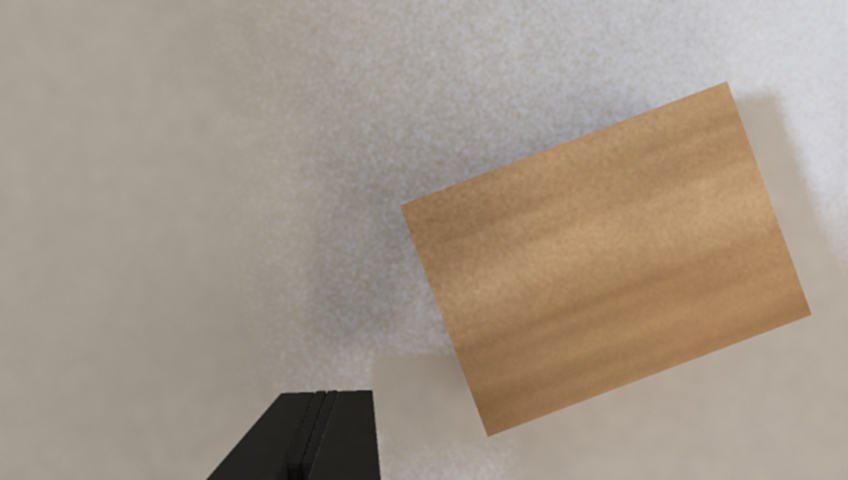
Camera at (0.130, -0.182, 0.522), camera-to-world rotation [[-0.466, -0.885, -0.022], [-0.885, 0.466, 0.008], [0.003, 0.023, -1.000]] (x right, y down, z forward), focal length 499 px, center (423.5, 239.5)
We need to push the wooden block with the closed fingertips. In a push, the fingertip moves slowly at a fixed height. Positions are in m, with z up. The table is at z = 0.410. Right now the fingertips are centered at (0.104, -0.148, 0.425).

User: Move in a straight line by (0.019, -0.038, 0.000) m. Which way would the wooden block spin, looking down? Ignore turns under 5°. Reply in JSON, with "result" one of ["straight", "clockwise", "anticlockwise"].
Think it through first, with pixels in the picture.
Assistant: The push goes from (330, 428) to (458, 253).
In the picture, it goes mostly up.
The center of mass is at (583, 256). Projected to the push's height, it's at (589, 257).
The push's line passes left of the center of mass.
Pushing up, left of the center of mass, turns it clockwise.
Answer: {"result": "clockwise"}

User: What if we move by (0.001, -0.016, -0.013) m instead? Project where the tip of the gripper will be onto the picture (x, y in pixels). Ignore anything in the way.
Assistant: (401, 365)
